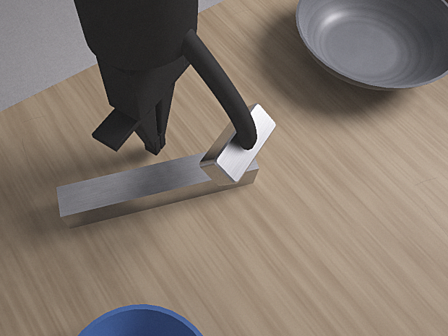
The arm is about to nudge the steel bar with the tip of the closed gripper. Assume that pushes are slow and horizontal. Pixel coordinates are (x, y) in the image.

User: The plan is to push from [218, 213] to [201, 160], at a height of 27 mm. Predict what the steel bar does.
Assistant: It slides, and turns counterclockwise by about 20° (seen from above).
